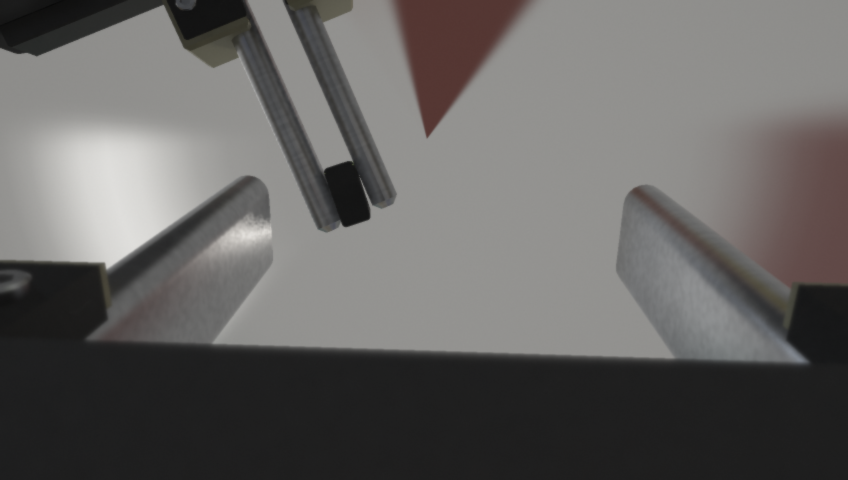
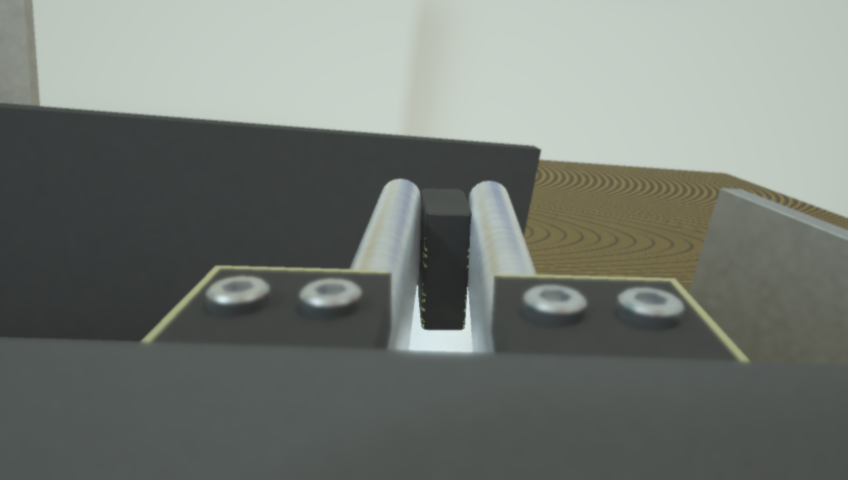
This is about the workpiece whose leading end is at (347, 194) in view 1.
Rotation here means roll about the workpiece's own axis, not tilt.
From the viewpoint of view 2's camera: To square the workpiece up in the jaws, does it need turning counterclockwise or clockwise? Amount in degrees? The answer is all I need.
Clockwise, 5.0 degrees

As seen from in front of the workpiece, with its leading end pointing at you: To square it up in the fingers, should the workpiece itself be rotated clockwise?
No

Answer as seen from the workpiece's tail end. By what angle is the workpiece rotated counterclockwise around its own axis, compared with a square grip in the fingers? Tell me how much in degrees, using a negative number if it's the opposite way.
5.0
